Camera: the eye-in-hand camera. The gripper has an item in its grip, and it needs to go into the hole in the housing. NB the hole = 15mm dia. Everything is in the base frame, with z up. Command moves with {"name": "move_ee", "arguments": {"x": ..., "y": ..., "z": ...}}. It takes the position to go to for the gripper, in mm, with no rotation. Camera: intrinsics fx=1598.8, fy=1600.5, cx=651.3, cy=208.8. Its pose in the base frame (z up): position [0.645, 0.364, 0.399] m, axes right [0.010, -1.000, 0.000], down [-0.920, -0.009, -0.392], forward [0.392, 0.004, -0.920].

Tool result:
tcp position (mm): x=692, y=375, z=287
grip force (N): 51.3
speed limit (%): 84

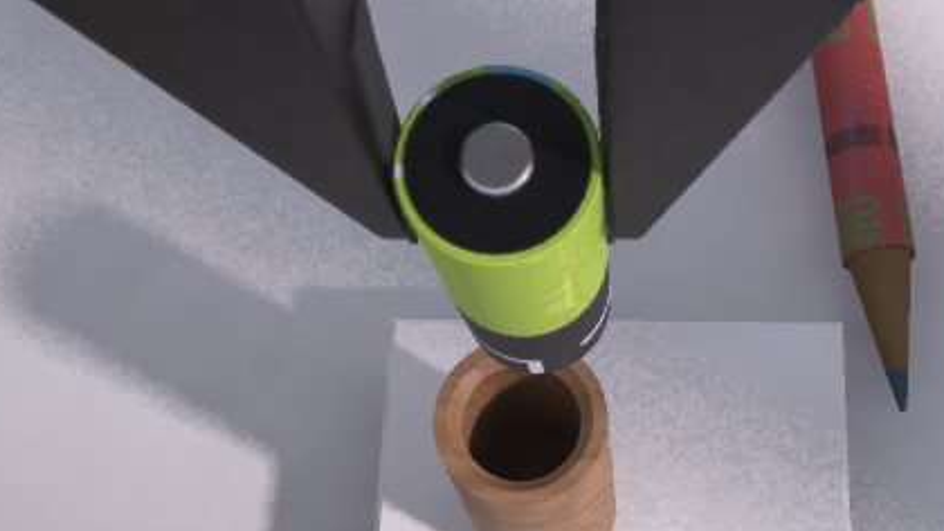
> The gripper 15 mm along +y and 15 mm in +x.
{"name": "move_ee", "arguments": {"x": 707, "y": 390, "z": 287}}

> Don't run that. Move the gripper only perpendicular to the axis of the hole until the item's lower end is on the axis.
{"name": "move_ee", "arguments": {"x": 693, "y": 380, "z": 287}}
